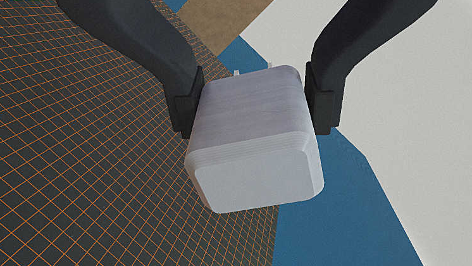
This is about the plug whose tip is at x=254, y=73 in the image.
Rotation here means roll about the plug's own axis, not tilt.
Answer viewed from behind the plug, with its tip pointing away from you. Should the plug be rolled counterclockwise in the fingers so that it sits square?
No

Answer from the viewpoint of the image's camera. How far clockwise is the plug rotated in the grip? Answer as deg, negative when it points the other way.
-11

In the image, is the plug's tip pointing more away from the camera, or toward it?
Away
